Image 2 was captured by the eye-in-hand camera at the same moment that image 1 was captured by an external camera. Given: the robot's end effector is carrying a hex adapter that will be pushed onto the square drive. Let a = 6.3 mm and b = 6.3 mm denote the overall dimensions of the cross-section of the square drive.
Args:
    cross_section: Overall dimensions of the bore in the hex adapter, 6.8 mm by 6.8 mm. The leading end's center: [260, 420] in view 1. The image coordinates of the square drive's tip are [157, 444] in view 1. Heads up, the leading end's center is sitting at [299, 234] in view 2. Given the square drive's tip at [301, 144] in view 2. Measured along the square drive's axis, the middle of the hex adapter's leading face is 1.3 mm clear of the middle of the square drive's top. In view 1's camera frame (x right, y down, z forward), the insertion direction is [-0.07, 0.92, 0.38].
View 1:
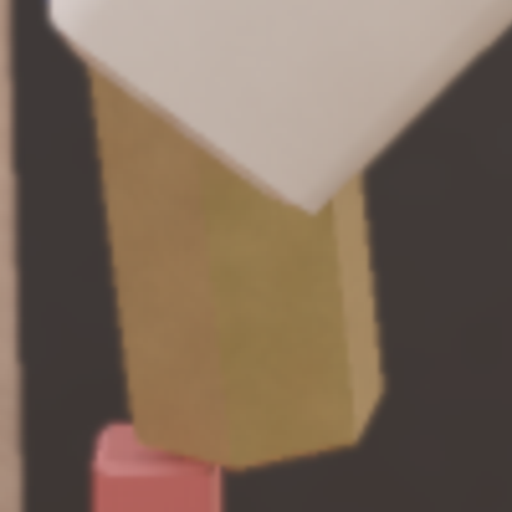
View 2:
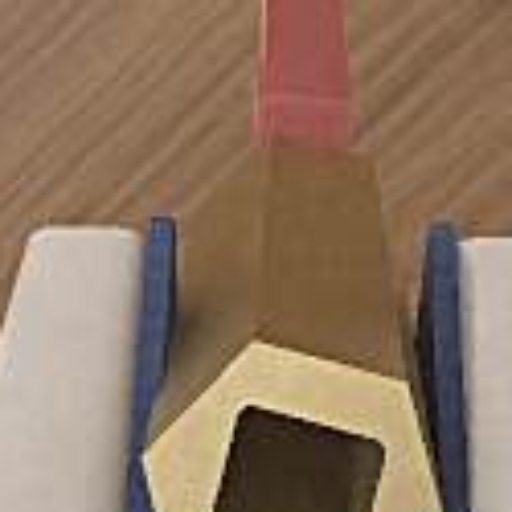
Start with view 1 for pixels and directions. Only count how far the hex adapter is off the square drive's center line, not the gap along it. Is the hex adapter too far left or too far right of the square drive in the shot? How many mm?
Right, 5.5 mm

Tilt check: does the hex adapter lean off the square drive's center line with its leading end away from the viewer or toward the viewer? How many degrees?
1° away

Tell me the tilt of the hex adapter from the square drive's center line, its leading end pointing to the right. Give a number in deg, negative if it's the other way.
5

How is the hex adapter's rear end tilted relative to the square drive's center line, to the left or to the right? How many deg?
5° left

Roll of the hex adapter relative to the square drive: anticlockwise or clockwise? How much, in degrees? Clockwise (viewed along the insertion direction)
9° clockwise

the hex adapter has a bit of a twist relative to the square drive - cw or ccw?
cw
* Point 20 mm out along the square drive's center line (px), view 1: [151, 95]
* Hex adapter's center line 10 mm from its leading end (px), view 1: [241, 250]
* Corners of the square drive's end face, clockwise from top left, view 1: [111, 424], [210, 426], [204, 463], [102, 462]
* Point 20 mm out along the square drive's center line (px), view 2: [302, 261]
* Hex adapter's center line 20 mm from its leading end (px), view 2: [297, 336]
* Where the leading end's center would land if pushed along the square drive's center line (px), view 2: [299, 226]
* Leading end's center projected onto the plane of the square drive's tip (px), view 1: [260, 442]

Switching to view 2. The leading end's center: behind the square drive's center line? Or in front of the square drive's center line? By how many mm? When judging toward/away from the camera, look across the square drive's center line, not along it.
5.5 mm behind

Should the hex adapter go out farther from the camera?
No
